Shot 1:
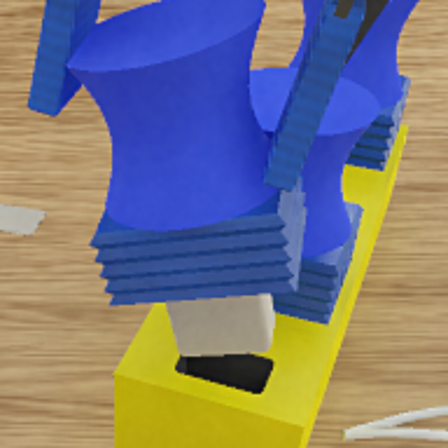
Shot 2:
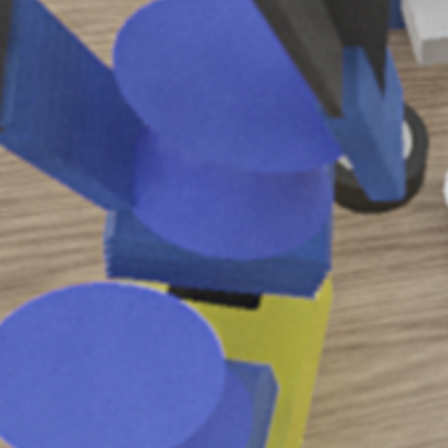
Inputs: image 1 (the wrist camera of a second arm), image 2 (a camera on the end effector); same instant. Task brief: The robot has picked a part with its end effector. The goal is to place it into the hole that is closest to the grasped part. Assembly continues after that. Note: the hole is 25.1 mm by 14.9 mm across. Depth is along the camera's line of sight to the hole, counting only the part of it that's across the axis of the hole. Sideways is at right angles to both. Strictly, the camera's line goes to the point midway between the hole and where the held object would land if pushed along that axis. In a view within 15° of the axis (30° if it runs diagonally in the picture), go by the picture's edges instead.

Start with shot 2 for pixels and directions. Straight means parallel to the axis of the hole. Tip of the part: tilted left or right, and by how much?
Left by 13°
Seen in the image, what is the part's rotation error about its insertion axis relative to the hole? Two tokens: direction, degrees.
anticlockwise 10
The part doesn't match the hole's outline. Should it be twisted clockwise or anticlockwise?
clockwise
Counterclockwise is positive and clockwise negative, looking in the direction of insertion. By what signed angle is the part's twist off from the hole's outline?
+10°
